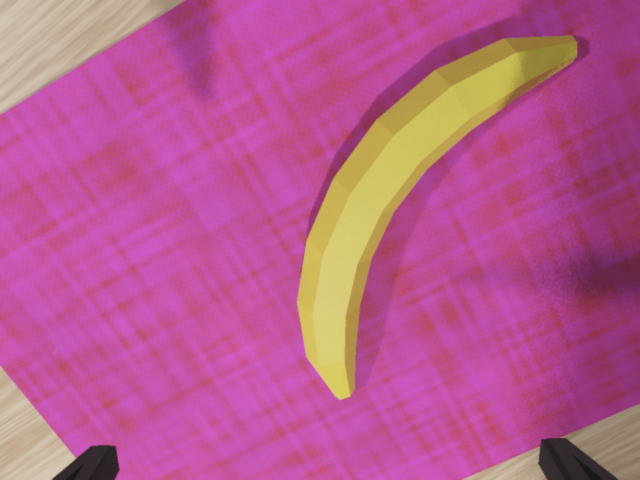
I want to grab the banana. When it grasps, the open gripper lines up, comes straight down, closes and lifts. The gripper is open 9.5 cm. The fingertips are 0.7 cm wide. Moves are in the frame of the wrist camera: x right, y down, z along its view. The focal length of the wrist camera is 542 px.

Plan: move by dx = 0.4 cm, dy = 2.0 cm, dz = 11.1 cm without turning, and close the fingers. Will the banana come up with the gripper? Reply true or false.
false

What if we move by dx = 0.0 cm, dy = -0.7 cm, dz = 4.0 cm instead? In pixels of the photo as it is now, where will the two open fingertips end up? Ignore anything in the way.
(168, 379) and (484, 374)

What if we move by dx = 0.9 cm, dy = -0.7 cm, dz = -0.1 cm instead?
(157, 429) and (582, 422)
